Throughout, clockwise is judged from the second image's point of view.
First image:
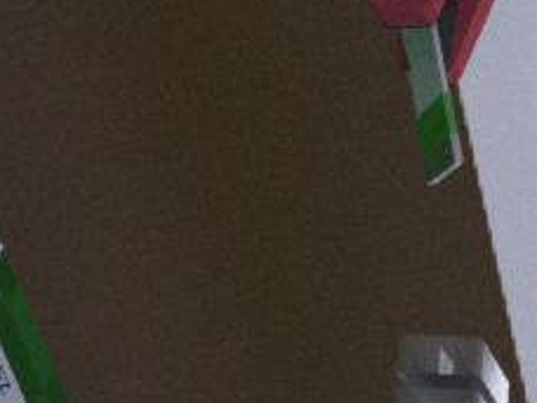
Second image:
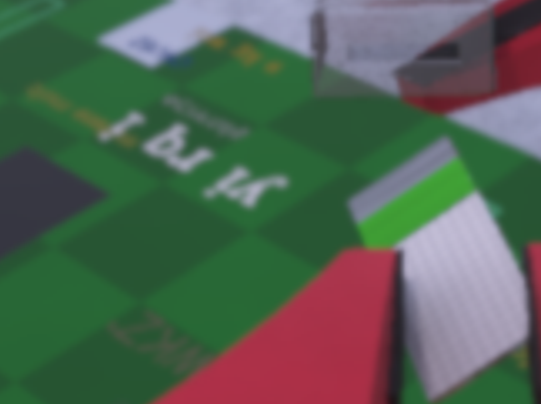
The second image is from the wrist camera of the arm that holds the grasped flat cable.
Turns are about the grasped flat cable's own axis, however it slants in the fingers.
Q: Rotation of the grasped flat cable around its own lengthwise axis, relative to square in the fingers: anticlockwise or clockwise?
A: Anticlockwise

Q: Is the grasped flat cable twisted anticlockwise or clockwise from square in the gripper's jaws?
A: Anticlockwise
